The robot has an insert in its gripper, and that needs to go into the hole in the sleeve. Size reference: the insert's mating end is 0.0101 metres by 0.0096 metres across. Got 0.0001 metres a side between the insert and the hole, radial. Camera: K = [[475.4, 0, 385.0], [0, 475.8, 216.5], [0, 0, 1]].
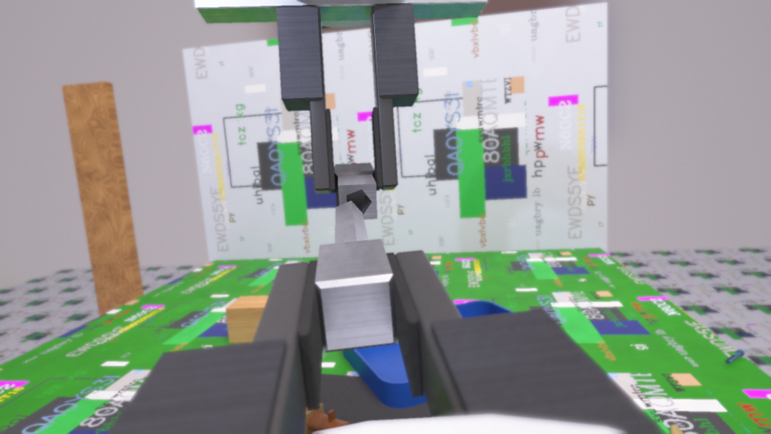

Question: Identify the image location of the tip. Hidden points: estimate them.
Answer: (348, 214)
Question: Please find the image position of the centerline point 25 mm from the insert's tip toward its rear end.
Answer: (349, 232)
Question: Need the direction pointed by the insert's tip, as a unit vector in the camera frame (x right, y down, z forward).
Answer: [-0.10, -0.23, 0.97]
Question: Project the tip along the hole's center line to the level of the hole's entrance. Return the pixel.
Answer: (347, 207)
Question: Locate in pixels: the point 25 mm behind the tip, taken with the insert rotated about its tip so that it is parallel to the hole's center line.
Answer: (349, 232)
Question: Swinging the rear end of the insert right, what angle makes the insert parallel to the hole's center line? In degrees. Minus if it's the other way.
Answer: 0
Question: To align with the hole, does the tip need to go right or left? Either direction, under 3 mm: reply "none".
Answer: right
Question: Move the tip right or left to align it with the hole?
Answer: right
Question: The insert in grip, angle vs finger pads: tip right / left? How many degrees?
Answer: 0°
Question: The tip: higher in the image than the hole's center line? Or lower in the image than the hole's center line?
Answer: lower
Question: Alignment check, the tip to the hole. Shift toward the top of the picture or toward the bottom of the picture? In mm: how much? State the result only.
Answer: 1.8 mm up
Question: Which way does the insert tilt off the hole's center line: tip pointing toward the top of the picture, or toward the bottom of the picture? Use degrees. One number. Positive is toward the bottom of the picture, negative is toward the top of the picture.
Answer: 0
